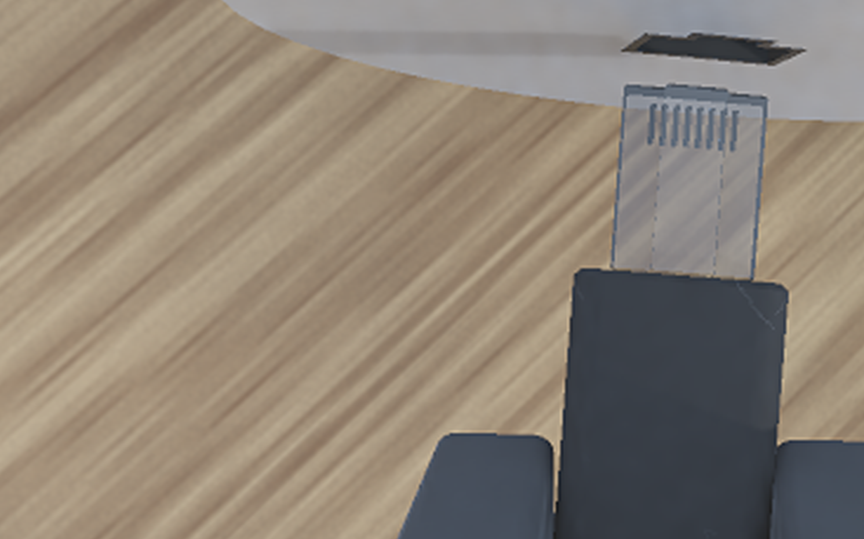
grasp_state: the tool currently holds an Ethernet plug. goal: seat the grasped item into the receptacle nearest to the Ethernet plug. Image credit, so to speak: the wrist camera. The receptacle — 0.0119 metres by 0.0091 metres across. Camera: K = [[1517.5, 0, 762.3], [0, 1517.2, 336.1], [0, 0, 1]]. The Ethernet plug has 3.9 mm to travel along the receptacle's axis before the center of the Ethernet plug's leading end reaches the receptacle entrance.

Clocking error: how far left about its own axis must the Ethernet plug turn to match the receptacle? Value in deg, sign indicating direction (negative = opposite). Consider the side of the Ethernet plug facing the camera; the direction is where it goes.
-14.5
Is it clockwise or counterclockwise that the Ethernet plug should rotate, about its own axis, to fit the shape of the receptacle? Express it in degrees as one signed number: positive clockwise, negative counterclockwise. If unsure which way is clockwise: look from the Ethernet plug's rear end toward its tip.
14.5
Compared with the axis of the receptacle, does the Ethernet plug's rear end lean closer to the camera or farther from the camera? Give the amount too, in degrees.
0.5° farther
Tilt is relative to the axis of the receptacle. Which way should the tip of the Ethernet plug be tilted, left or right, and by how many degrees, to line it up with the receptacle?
Left, 2.3 degrees
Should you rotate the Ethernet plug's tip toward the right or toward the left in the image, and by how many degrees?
Toward the left, 2.3°
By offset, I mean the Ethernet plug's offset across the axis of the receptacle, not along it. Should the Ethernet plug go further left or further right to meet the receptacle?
right
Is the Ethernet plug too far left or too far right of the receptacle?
left
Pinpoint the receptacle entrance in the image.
(712, 50)
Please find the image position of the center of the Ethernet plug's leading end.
(695, 95)
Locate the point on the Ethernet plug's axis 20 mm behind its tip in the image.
(677, 337)
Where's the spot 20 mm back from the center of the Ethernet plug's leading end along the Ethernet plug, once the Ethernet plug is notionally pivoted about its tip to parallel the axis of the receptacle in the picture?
(686, 337)
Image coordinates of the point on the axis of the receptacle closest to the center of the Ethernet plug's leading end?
(711, 97)
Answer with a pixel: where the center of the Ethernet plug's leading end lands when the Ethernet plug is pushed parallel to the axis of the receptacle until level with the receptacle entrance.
(697, 47)
